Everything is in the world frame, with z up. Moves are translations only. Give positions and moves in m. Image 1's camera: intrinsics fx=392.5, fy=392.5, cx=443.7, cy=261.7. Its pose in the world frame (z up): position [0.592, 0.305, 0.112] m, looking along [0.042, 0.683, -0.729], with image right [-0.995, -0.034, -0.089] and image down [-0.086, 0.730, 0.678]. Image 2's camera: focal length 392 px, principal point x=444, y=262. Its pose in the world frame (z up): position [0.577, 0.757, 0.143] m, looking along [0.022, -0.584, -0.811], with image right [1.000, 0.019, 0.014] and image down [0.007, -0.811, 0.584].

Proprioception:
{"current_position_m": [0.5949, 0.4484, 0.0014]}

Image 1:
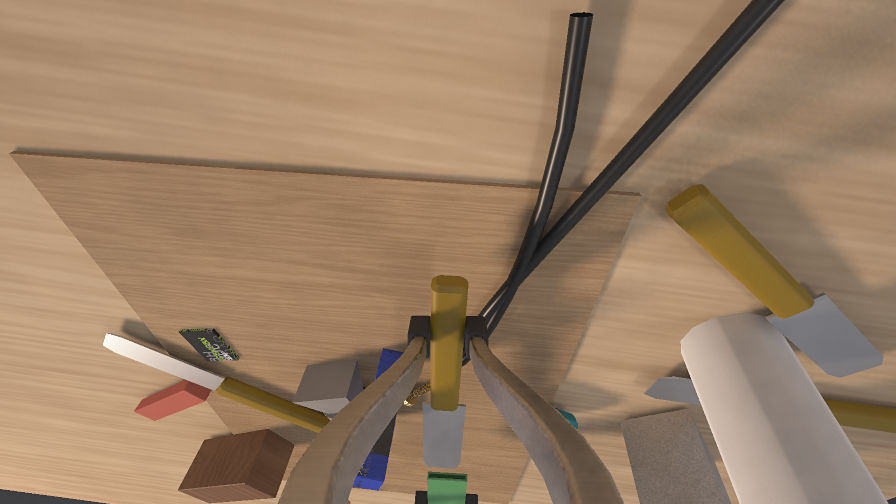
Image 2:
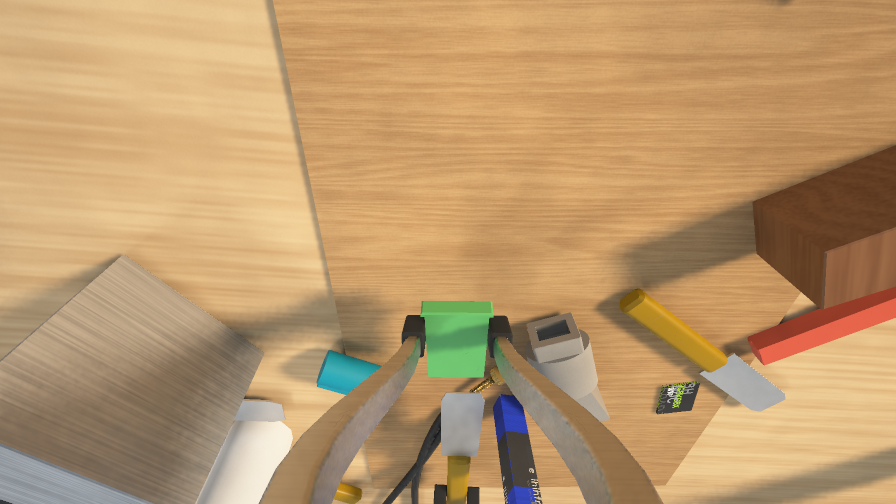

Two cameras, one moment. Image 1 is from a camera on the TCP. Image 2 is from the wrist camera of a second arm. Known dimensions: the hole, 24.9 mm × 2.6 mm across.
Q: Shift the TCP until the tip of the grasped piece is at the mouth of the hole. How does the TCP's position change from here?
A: [-0.0044, 0.0159, 0.0000]
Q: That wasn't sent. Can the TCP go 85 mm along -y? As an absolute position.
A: [0.5949, 0.3634, 0.0014]
